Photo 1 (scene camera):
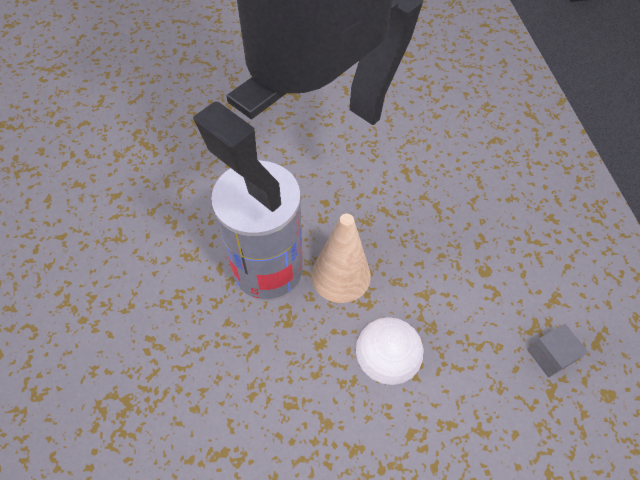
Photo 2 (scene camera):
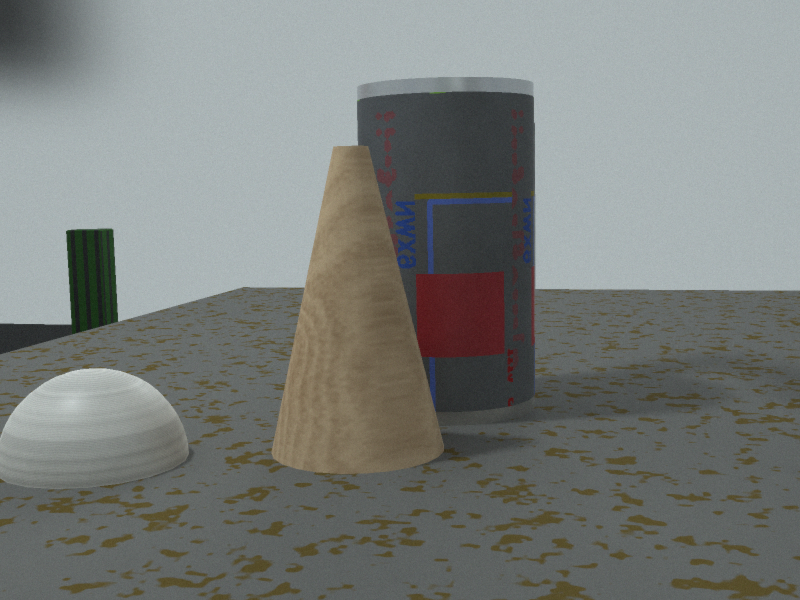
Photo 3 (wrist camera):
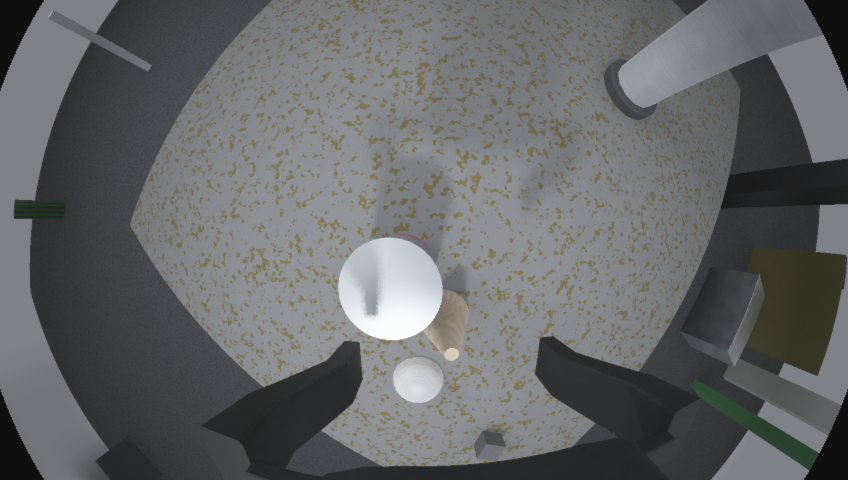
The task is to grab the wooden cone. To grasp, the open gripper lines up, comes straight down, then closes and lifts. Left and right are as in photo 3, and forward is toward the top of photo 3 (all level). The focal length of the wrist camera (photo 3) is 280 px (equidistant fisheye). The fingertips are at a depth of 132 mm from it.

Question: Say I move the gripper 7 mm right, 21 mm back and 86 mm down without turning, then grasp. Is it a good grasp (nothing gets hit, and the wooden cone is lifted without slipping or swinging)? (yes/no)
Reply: yes
